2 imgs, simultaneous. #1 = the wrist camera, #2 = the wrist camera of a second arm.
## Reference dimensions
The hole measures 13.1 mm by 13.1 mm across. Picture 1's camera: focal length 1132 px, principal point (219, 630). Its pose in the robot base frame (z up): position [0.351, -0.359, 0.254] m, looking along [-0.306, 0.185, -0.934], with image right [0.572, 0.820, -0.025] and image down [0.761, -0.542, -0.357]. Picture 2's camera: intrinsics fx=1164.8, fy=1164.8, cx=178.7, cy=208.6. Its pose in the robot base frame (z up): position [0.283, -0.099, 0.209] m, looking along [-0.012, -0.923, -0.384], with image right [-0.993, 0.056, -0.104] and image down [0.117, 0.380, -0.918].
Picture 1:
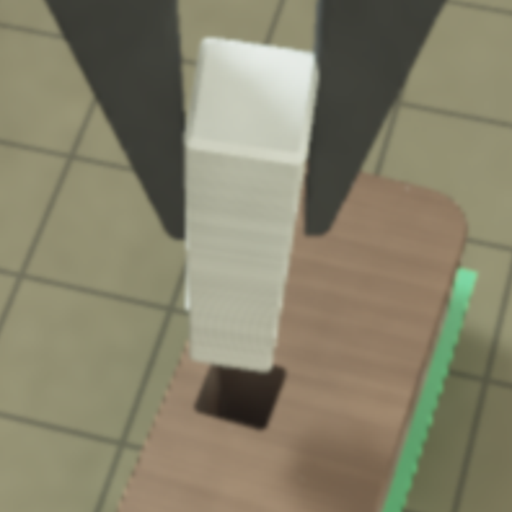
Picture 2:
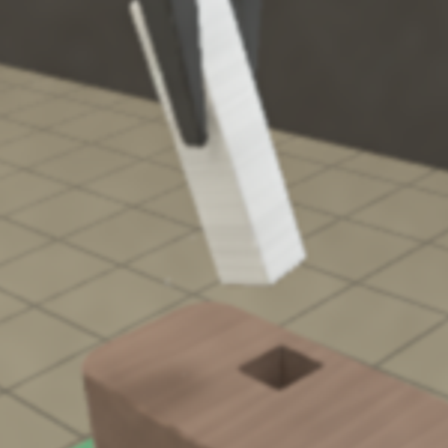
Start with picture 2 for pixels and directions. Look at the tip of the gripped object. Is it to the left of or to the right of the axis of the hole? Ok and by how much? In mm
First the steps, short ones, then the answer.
Tip at (263, 272), hole at (280, 367)
Gap along the axis ≈ 20.1 mm
Pushed straight in, it lands at (271, 363)
Its miss has a component of 8.5 px to the left
Scale that way ≈ 5.05 px/mm
Offset = 8.5 / 5.05 = 1.7 mm
Answer: Left, 1.7 mm

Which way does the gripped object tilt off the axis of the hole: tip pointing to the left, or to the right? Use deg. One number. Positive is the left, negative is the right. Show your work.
Tip at (263, 272)
30 mm back along its center line: (218, 128)
If it were straight, that would be at (251, 125)
The difference has a component of 33.1 px to the left
At about 5.44 px/mm, that's 33.1 / 5.44 = 6.1 mm
Its top leans asin(6.1 / 30) = 12° that way, so its tip points to the right
Answer: -12

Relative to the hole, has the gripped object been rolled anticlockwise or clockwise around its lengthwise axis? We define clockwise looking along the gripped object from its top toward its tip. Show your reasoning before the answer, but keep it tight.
Across its tip, its midline runs from (242, 272) to (286, 273)
Matched to the hole, that would run from (245, 269) to (282, 276)
So it's rolled about 10° anticlockwise
Answer: Anticlockwise

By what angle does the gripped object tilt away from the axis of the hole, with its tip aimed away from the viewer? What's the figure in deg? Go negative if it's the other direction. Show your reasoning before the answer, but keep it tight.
If it were straight, the gripped object would be seen about 64° from end-on
It's seen about 68° from end-on
Its top leans 68 - 64 = 4° away from the viewer, so its tip points toward the viewer
Answer: -4

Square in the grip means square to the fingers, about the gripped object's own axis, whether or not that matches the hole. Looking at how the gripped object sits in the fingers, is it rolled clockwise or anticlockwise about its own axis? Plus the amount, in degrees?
Clockwise, 10 degrees

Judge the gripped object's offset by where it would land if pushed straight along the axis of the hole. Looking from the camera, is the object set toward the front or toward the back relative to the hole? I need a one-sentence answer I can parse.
It is set toward the back.

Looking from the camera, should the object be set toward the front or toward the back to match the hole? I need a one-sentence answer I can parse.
It should be set toward the front.
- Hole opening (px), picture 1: (240, 389)
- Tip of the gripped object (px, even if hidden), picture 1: (235, 329)
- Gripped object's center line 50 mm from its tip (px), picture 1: (250, 135)
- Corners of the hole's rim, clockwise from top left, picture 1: (216, 348), (289, 368), (265, 432), (191, 411)
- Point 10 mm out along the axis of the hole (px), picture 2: (276, 322)
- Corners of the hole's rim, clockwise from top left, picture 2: (233, 368), (281, 343), (327, 365), (279, 392)
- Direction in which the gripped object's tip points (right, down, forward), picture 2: [0.30, 0.91, 0.30]
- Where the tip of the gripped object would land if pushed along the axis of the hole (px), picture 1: (236, 401)

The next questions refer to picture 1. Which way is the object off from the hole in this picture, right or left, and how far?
Left, 0.7 mm

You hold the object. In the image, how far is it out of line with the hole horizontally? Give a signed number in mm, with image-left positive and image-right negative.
+0.7 mm
